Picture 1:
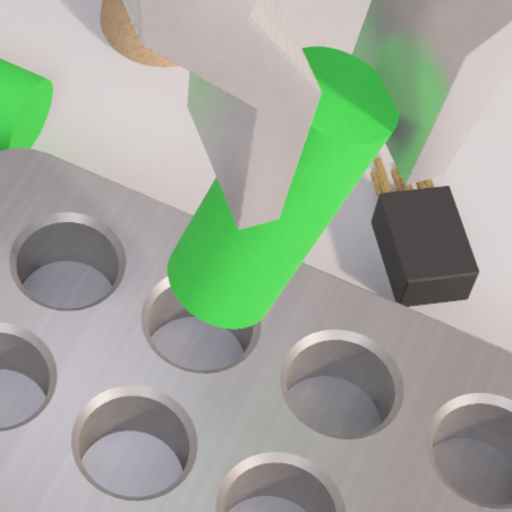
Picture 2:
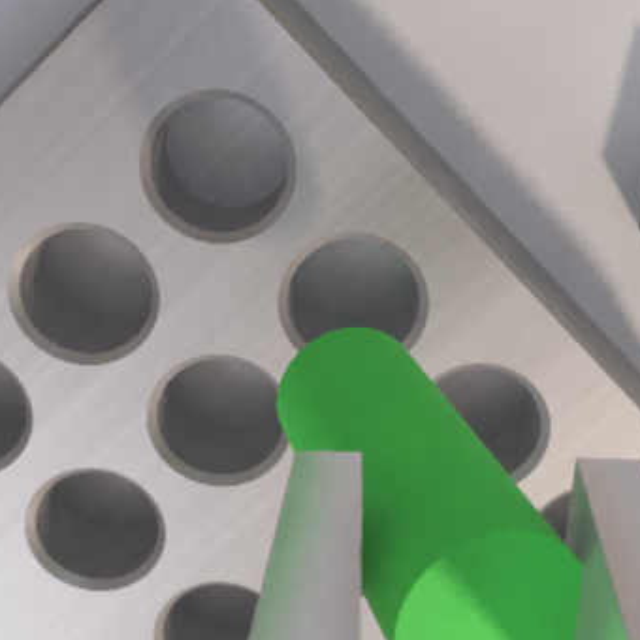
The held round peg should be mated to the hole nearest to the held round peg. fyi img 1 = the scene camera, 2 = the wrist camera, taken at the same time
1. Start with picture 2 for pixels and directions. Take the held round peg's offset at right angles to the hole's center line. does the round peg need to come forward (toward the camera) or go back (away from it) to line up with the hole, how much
forward, 4 mm

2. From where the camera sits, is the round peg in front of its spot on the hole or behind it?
behind

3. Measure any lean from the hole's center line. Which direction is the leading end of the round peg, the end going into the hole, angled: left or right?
left

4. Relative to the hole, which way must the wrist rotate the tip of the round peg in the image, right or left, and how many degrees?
Right, 17 degrees

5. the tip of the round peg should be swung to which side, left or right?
right
